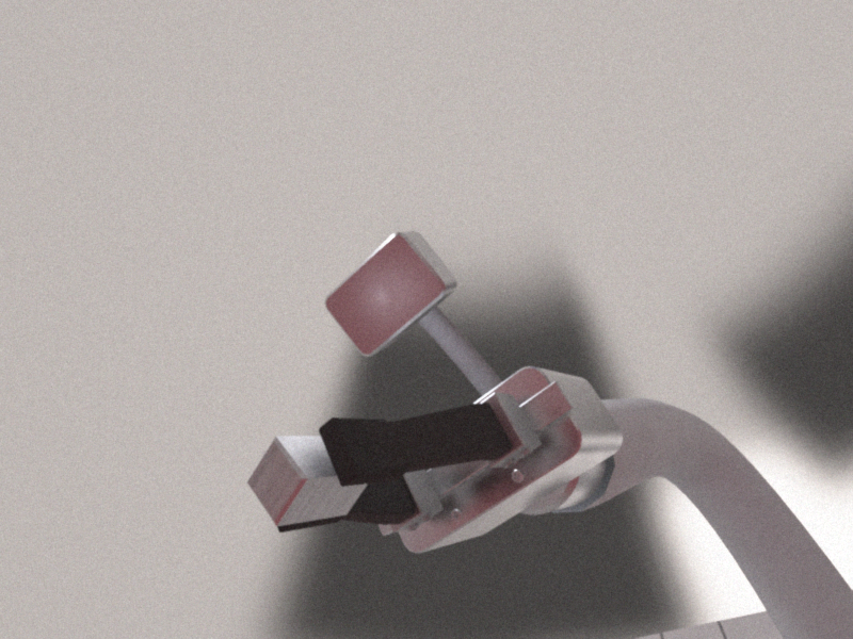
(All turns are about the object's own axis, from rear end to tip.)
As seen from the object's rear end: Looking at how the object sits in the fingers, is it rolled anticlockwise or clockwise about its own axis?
clockwise
